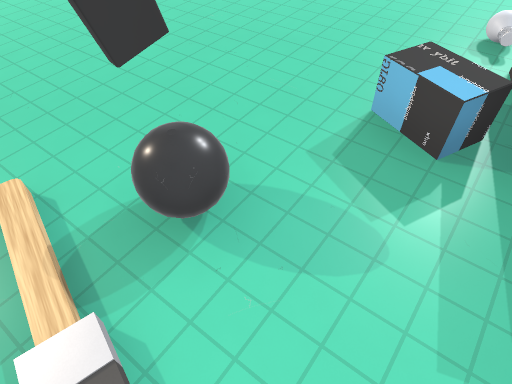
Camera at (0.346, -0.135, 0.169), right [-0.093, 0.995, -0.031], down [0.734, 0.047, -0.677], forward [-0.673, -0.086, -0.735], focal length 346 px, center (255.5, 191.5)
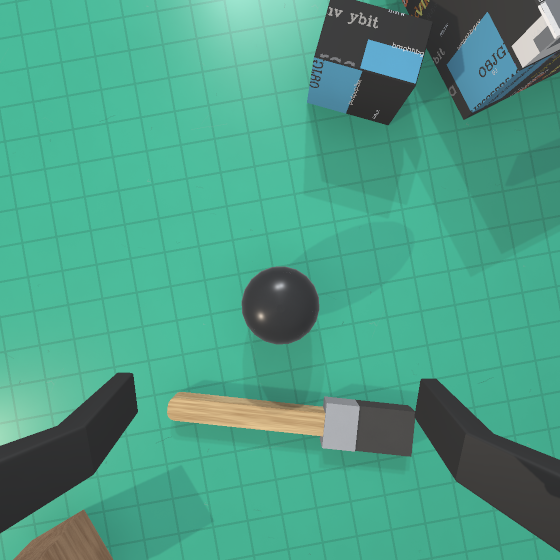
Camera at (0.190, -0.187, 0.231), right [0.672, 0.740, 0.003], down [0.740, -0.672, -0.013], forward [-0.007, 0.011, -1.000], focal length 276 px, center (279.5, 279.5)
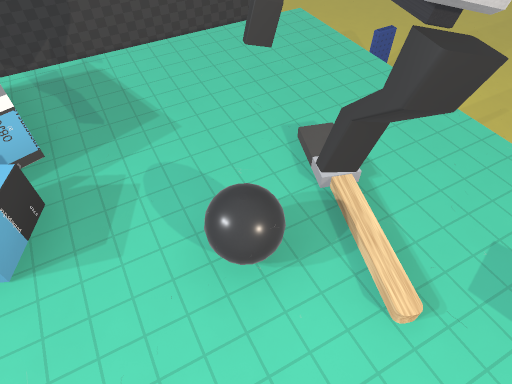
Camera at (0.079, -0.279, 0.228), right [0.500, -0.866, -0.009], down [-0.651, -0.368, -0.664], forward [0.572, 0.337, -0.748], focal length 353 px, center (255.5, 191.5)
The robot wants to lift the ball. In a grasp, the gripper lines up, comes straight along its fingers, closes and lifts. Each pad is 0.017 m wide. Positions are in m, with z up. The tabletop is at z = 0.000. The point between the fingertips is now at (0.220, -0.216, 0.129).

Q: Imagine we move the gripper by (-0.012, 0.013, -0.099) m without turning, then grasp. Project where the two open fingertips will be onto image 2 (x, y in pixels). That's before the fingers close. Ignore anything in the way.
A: (208, 315) and (351, 317)

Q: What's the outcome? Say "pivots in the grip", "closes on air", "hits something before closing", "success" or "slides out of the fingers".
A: success
